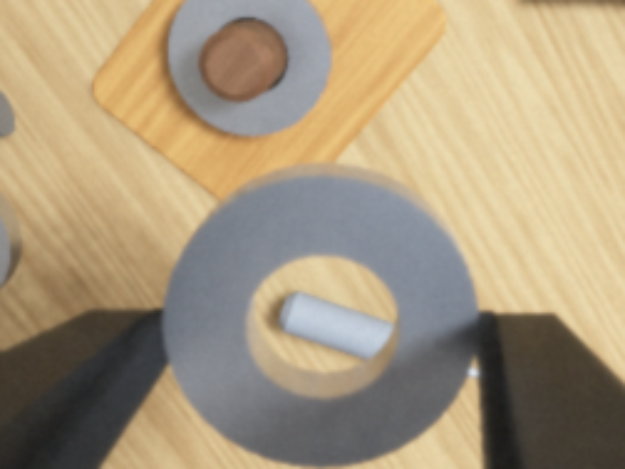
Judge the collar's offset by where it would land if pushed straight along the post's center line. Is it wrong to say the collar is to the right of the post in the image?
No

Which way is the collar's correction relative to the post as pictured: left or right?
Left

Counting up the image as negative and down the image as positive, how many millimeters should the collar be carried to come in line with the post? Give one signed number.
-18.2 mm

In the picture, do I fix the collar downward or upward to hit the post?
Fix it upward in the picture.

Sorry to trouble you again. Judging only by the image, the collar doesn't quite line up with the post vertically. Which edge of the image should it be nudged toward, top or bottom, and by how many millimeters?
Top, 18.2 mm
